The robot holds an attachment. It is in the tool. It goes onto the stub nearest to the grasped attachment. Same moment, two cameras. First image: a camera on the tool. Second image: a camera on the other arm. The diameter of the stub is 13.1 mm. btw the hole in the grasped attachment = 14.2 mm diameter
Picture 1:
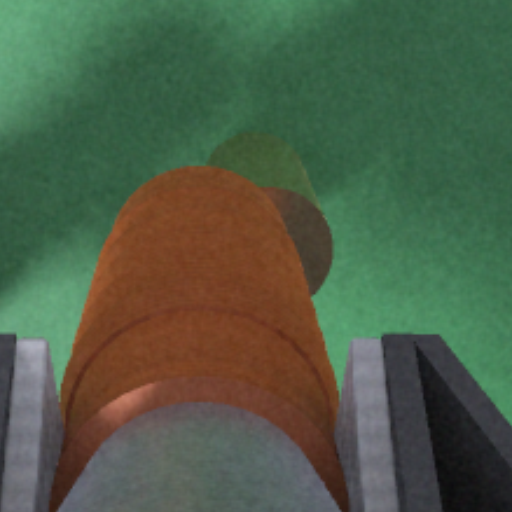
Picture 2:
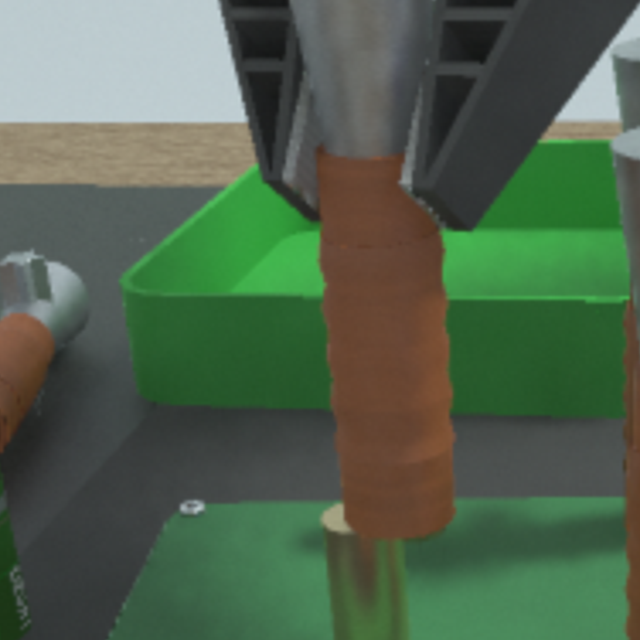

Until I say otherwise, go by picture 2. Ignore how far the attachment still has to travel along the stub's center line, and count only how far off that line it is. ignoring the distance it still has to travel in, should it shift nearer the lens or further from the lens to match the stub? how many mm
further from the lens, 3 mm
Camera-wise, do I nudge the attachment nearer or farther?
farther
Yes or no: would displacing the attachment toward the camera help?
No
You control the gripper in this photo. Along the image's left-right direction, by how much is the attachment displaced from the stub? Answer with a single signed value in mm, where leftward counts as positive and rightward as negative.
-6 mm
